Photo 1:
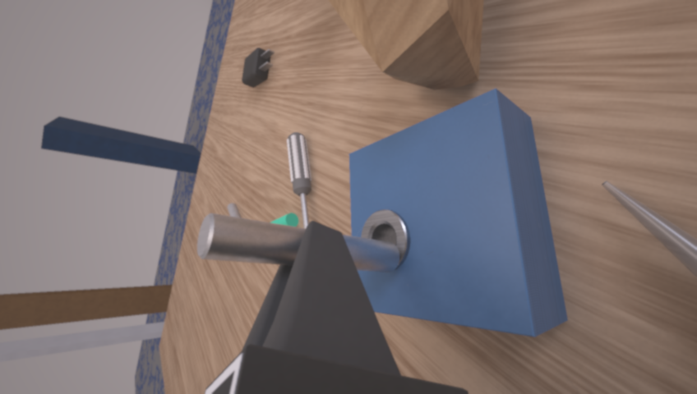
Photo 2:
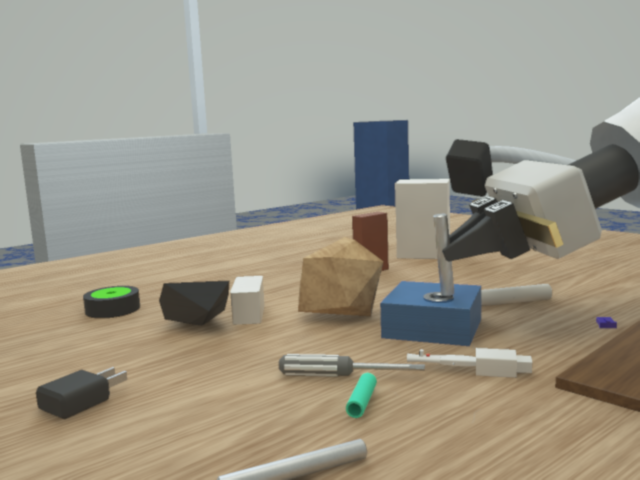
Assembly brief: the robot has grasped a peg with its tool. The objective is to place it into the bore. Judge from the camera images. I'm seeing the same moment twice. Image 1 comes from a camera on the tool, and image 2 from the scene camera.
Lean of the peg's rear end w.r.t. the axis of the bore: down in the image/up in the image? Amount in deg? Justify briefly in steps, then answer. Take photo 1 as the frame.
Tip at [389, 257]
50 mm back along its center line: [257, 241]
If it were straight, that would be at [257, 258]
The difference has a component of 16.5 px up in the image
At about 3.98 px/mm, that's 16.5 / 3.98 = 4.1 mm
Its rear end leans asin(4.1 / 50) = 5° that way, so its tip points down in the image
Answer: 5° up
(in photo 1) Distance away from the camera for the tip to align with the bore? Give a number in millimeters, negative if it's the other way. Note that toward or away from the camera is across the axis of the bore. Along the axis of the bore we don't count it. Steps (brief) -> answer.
Photo 1: tip at [389, 257], bore at [381, 239]
Photo 2: tip at [447, 294], bore at [438, 296]
Let g be the gap along the axis, d the offset away from photo 1's camera, and s the offset downward in photo 1
s ≈ 6.2 mm
In photo 1 it looks -3.0 mm out along the axis: 0.68 g + 0.73 d - 0.03 s = -3.0
In photo 2 it looks 1.3 mm out along the axis: 0.96 g - 0.27 d - 0.07 s = 1.3
Solving: g = 0.6 mm, d = -4.4 mm
Answer: 4.4
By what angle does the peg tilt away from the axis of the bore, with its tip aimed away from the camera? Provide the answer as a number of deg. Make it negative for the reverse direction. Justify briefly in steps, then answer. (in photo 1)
If it were straight, the peg would be seen about 41° from end-on
It's seen about 42° from end-on
Its rear end leans 42 - 41 = 1° away from the camera, so its tip points towards the camera
Answer: -1
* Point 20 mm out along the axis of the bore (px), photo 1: [340, 237]
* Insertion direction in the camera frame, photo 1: [0.77, 0.13, 0.63]
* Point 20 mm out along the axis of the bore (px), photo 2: [438, 271]
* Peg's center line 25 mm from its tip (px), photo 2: [444, 263]
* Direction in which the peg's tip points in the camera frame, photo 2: [0.13, 0.98, 0.17]
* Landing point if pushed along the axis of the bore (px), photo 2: [447, 295]
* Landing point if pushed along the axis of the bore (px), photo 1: [390, 257]
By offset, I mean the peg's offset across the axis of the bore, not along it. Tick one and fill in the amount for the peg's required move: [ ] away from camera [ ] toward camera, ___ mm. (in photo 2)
Toward camera, 2.6 mm
